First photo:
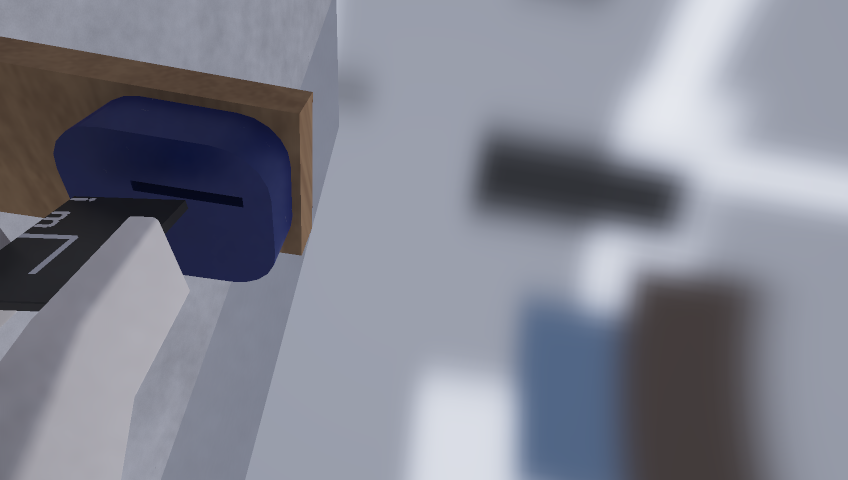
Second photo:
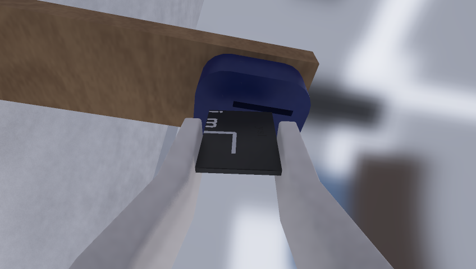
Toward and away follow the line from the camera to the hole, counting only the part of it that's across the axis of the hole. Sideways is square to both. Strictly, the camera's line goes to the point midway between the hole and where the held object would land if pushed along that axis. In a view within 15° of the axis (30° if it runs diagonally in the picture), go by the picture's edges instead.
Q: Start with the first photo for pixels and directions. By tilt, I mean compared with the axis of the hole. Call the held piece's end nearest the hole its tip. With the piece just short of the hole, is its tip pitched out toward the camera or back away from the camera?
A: Back away from the camera

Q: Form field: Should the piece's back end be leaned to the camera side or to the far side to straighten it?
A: The back end should be leaned 3.1° to the far side.

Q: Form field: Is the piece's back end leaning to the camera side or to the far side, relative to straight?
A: The back end leans 3.1° to the camera side.

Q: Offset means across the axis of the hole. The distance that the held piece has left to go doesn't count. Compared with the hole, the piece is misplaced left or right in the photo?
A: Left

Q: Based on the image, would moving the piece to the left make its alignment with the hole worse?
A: Yes

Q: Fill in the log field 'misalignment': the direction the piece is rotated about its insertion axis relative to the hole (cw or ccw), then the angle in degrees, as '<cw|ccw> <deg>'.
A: ccw 8.5

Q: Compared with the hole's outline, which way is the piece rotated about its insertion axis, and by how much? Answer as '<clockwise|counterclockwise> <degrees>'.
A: counterclockwise 8.5

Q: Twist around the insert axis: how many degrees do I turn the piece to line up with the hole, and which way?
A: 8.5°, clockwise

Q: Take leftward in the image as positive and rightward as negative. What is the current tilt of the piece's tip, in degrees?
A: -3.0°

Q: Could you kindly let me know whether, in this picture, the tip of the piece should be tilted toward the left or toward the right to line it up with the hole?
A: The tip should be tilted toward the left.
